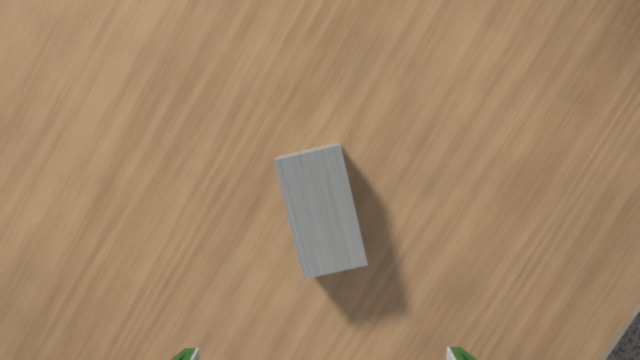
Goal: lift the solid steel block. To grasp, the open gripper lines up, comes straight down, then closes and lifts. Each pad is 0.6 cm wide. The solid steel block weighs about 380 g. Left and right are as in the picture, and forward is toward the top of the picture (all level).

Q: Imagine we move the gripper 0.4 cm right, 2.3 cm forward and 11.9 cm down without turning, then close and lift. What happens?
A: It's held firmly, and lifts cleanly.
